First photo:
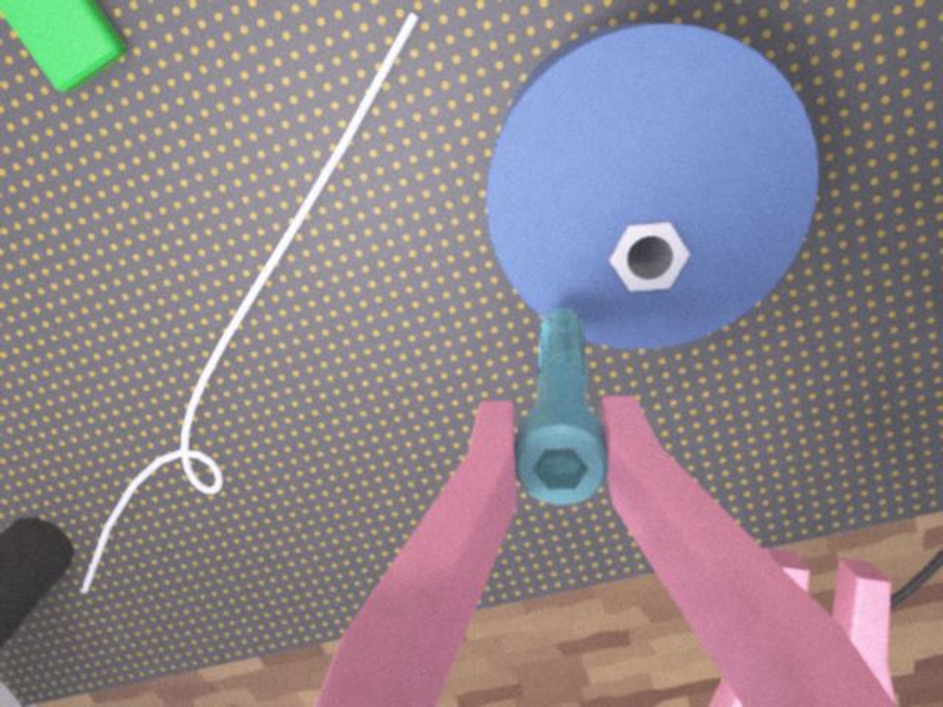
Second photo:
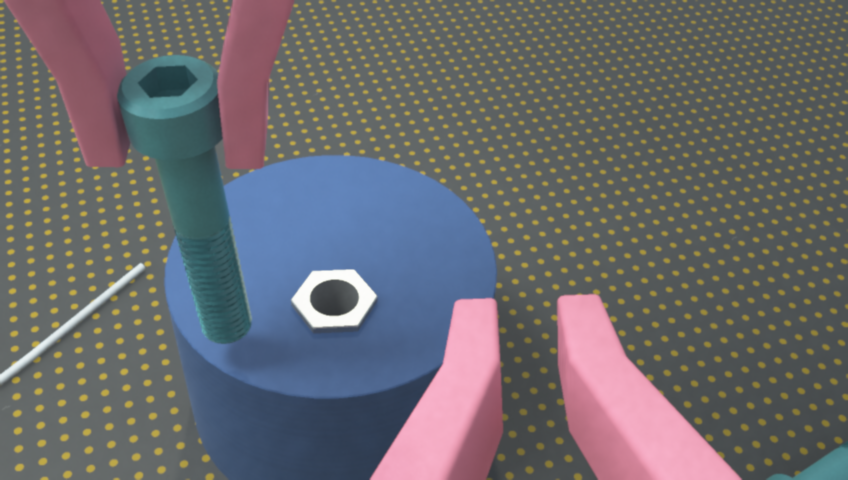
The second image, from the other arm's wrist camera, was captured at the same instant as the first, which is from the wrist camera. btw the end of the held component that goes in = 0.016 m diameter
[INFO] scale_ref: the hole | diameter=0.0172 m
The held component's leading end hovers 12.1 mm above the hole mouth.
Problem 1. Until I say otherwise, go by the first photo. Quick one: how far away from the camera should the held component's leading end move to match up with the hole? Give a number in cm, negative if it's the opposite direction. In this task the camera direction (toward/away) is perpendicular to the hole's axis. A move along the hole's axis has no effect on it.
-1.2
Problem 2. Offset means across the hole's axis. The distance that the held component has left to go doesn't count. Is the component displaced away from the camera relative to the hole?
Yes
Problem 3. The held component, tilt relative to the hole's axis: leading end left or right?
right
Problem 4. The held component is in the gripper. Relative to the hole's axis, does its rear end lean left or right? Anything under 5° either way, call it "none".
none
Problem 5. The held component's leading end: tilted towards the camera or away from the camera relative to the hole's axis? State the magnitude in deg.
0.0°
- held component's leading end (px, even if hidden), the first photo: (562, 326)
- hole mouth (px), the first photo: (649, 257)
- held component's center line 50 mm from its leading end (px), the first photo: (561, 389)
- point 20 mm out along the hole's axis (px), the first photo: (658, 274)
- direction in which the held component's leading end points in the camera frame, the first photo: [0.12, -0.43, 0.90]
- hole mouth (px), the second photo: (334, 297)
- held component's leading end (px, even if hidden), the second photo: (227, 325)
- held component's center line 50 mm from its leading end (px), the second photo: (199, 211)
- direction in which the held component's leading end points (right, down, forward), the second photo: [0.00, 0.69, 0.72]
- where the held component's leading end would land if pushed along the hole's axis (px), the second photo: (231, 348)
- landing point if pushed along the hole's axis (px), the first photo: (561, 314)
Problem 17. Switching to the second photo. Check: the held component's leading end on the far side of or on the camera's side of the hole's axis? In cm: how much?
camera's side, 1.7 cm
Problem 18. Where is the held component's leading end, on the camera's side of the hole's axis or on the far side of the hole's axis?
camera's side
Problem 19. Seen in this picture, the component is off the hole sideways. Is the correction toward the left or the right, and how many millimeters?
Toward the right, 35 mm
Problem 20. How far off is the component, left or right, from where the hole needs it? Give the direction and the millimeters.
35 mm left
